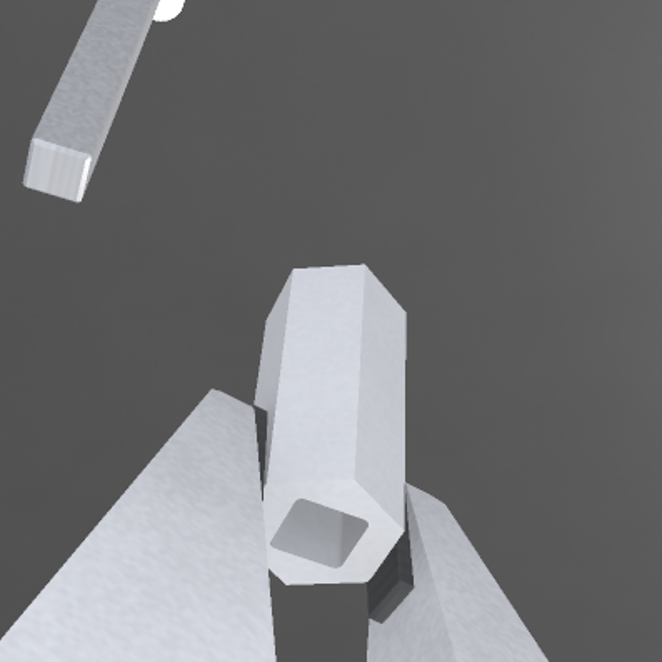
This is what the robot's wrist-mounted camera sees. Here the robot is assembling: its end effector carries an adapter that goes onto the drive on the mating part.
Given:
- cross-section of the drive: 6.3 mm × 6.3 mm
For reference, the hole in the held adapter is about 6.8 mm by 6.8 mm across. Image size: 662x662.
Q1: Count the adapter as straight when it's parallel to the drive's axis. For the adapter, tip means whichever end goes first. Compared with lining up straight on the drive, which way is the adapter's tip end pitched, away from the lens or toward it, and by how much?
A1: Away from the lens, 2°
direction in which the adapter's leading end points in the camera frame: [0.06, -0.63, 0.78]

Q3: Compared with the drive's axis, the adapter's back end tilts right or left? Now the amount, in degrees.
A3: right, 1°

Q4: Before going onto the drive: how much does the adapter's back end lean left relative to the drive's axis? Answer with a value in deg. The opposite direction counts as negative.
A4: -1
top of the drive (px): (55, 173)
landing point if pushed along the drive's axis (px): (340, 273)

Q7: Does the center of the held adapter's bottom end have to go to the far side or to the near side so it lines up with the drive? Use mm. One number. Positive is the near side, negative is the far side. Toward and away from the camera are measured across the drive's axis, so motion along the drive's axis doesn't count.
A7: 2.9

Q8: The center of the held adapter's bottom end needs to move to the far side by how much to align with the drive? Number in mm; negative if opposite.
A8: -2.9
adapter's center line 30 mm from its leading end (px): (319, 525)
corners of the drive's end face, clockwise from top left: (34, 144), (85, 160), (76, 201), (26, 186)

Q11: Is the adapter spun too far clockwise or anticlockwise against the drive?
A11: clockwise
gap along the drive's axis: 7.2 mm
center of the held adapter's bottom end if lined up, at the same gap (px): (38, 212)
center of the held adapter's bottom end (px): (335, 314)
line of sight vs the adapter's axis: 37°
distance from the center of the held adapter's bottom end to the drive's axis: 31.9 mm
